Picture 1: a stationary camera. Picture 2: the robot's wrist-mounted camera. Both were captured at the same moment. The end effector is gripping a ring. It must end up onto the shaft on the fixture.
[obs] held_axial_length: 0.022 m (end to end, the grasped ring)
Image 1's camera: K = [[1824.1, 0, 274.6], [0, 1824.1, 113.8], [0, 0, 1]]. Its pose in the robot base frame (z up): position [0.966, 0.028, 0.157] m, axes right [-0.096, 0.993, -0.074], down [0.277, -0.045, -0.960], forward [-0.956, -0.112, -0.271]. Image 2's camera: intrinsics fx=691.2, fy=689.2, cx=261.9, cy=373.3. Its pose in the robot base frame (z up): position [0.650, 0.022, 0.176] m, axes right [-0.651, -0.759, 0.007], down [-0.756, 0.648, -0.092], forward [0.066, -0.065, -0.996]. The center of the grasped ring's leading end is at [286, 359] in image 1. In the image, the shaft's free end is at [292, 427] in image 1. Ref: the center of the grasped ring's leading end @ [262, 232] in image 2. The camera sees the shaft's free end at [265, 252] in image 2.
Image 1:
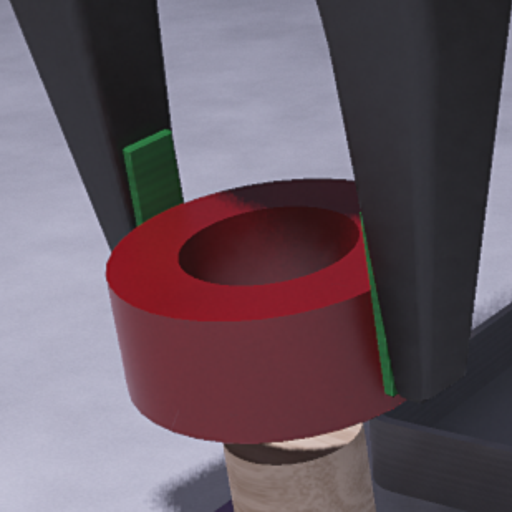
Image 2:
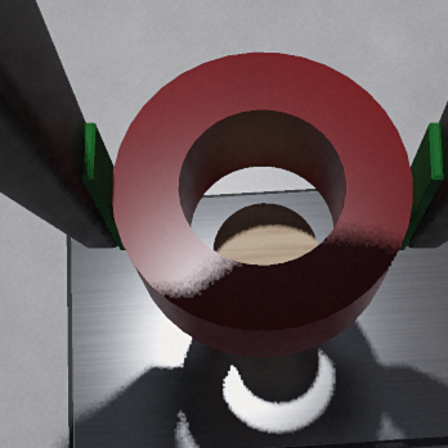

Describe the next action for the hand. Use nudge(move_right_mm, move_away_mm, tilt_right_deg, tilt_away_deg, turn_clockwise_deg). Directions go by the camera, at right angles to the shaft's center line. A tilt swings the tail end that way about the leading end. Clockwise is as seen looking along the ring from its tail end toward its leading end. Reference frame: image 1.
nudge(-0.9, 0.2, 0, 0, 0)

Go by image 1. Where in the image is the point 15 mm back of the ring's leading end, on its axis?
[274, 279]

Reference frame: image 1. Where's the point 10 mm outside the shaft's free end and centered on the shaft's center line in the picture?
[283, 375]

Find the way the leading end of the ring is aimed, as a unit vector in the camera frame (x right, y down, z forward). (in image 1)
[0.14, 0.93, 0.34]

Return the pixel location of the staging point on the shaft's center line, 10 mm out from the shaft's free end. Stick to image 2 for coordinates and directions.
[265, 235]

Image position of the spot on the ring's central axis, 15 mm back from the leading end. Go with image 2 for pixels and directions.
[262, 201]

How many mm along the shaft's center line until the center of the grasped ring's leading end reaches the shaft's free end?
13.0 mm

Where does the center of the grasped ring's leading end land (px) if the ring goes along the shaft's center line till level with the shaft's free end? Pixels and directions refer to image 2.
[262, 254]

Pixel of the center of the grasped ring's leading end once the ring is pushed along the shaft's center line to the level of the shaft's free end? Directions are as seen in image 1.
[297, 426]

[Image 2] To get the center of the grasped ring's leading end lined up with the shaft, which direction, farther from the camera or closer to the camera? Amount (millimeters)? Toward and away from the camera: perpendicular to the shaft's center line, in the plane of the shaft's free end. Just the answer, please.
0.6 mm farther

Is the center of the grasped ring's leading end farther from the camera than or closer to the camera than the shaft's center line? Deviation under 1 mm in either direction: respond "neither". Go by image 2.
neither
